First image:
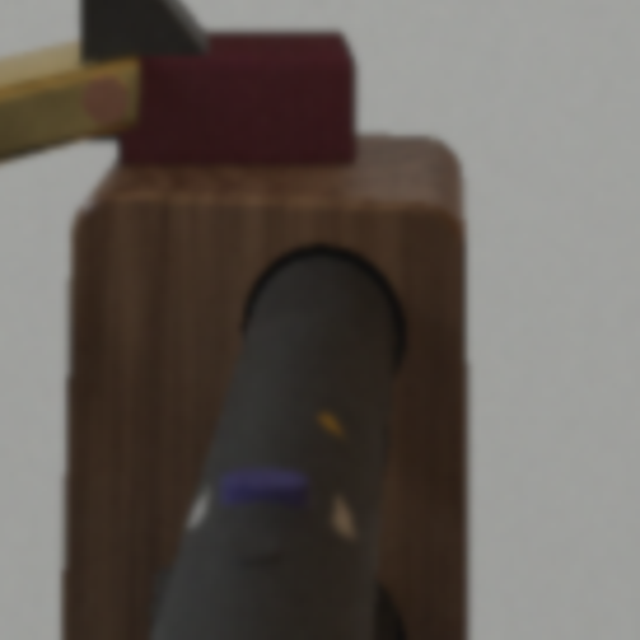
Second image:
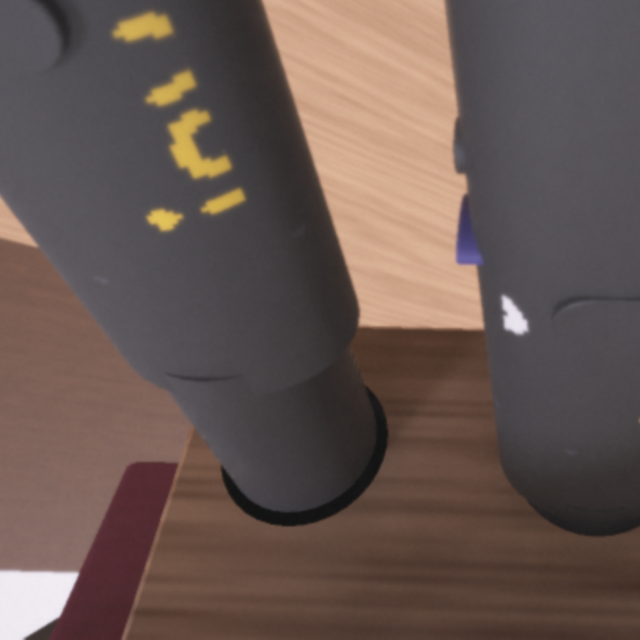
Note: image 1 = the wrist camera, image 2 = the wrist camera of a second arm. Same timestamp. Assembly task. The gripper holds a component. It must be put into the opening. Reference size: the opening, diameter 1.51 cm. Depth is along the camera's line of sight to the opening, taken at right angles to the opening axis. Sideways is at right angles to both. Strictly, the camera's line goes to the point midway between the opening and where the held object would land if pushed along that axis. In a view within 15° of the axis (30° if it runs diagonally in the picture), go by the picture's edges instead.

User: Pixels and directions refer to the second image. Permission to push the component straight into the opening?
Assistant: Yes. It's lined up and straight, so push it straight in.
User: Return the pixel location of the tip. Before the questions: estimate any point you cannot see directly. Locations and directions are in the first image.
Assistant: (323, 331)
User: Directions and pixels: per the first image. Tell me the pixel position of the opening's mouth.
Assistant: (323, 330)
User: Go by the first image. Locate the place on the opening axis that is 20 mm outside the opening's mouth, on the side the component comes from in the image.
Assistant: (306, 421)
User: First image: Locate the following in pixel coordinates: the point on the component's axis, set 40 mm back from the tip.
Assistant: (283, 545)
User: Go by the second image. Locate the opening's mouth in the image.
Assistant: (305, 443)
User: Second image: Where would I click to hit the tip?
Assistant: (305, 442)
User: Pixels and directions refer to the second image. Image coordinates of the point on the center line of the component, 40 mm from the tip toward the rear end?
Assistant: (138, 126)
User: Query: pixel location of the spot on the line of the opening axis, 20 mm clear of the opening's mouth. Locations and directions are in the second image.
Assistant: (243, 325)
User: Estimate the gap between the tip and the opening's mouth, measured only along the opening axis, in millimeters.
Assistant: 0 mm
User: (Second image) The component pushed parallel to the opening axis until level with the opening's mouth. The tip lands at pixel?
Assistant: (305, 443)
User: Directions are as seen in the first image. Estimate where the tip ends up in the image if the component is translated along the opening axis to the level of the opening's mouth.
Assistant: (323, 330)
